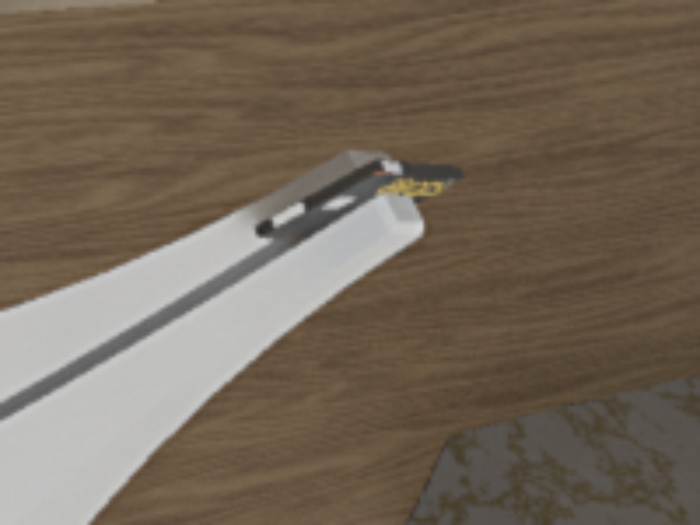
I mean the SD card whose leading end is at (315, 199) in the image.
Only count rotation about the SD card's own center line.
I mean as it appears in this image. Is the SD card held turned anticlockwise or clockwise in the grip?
Clockwise
